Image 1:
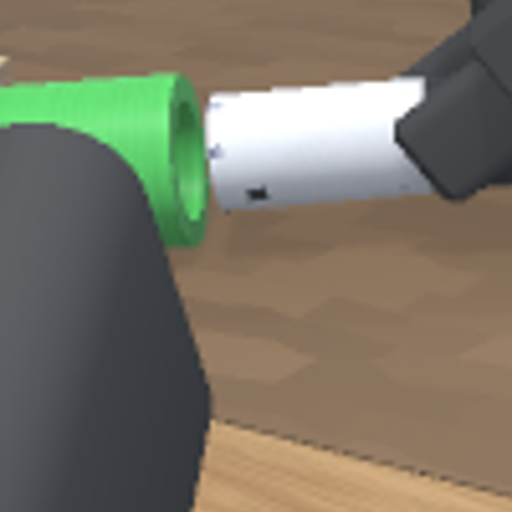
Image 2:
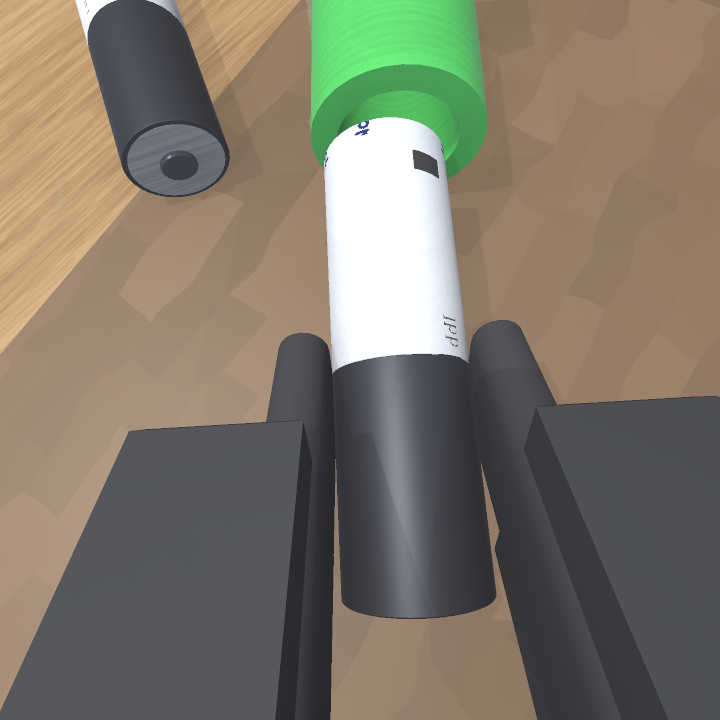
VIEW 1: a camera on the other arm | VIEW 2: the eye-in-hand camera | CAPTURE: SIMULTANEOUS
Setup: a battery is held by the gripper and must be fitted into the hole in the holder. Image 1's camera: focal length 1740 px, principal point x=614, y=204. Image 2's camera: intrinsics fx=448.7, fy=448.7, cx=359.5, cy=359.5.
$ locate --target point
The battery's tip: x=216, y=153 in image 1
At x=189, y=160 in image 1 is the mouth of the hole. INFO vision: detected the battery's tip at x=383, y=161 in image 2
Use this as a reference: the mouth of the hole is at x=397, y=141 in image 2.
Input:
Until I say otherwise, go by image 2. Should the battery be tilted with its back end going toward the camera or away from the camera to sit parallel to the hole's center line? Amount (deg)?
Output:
0°
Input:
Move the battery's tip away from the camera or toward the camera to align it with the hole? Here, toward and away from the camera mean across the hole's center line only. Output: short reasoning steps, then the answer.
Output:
Image 2: leading end at x=383, y=161, hole at x=397, y=141
Image 1: leading end at x=216, y=153, hole at x=189, y=160
Let g be the gap along the axis, d the offset away from image 2's camera, and s the offset to the right in image 2
s ≈ -2.7 mm
In image 2 it looks 3.0 mm out along the axis: 0.76 g + 0.65 d + 0.01 s = 3.0
In image 1 it looks -0.8 mm across the axis (down is positive): 0.93 d - 0.36 s = -0.8
Solving: g = 5.6 mm, d = -1.9 mm
So: away
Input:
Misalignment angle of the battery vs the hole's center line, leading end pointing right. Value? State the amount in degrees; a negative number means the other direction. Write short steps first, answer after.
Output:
Leading end at x=383, y=161
50 mm back along its center line: x=406, y=449
If it were straight, that would be at x=393, y=449
The difference has a component of 12.3 px right
At about 6.75 px/mm, that's 12.3 / 6.75 = 1.8 mm
Its back end leans asin(1.8 / 50) = 2° that way, so its leading end points left
So: -2
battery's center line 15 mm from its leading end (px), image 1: x=300, y=146
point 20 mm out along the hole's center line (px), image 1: x=299, y=152
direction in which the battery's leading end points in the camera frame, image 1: [-0.99, 0.09, -0.06]
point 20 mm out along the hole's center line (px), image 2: x=402, y=239
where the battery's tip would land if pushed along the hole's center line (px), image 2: x=382, y=134
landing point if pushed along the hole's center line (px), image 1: x=185, y=156
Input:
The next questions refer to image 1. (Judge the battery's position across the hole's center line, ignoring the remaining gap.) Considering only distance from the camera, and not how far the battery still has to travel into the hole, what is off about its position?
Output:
It is too close to the camera
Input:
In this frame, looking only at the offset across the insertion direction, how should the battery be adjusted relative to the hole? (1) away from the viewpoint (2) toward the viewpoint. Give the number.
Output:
1
